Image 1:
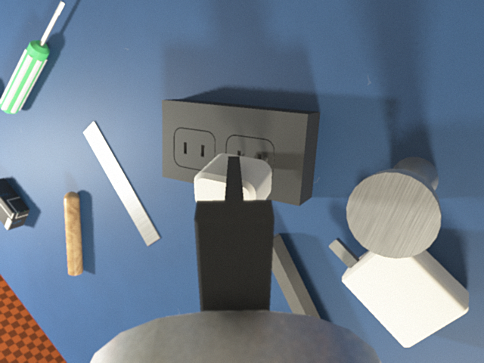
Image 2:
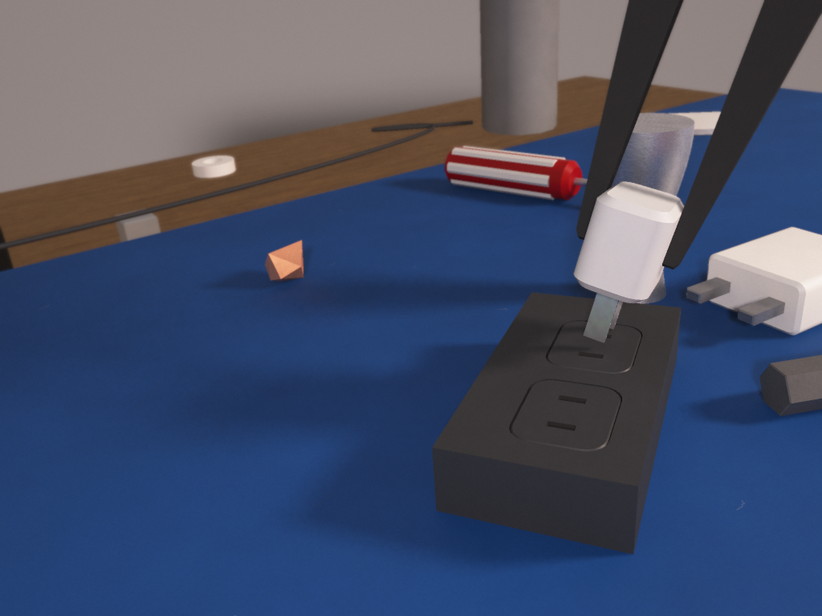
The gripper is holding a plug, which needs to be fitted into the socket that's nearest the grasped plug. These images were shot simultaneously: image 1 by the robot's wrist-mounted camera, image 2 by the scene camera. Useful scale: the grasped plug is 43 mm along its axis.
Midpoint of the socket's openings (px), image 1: (248, 158)
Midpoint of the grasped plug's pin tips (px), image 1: (255, 160)
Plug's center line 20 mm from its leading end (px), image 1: (241, 176)
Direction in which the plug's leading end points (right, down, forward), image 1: [0.38, -0.45, 0.81]
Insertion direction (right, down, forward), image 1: [0.49, -0.21, 0.85]
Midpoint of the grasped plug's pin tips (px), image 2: (598, 332)
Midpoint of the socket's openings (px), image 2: (594, 345)
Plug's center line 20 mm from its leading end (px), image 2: (619, 271)
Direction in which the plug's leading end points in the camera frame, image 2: [-0.20, 0.89, 0.40]
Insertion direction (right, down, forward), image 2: [0.07, 0.90, 0.43]
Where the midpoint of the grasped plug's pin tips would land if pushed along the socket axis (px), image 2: (598, 337)
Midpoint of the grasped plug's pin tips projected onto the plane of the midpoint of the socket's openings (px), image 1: (256, 160)
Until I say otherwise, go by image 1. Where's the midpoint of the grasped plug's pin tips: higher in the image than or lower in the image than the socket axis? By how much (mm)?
2.2 mm lower
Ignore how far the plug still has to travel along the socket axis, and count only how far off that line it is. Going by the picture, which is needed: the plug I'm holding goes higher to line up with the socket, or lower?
higher
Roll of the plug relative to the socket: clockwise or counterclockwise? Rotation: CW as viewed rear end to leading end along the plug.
Clockwise
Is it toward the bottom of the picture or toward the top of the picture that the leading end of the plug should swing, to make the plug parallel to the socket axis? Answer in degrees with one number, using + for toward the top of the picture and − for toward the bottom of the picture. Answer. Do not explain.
-15
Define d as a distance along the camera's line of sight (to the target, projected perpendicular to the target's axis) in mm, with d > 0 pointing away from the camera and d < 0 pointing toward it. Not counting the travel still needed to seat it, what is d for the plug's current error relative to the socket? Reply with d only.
-4.4
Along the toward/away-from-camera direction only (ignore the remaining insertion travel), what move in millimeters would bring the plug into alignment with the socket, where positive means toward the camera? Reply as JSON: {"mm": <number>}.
{"mm": -4.4}
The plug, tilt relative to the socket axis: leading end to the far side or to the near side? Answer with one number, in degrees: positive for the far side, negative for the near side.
0
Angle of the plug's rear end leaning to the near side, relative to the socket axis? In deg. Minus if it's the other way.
0
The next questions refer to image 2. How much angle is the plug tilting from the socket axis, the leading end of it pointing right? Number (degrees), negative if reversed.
-15
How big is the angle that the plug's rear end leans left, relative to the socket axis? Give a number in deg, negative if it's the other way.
-15
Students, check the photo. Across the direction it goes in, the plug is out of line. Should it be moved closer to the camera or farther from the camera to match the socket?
Closer
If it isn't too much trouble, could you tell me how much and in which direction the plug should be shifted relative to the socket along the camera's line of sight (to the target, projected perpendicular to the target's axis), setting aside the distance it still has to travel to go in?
4.8 mm toward the camera
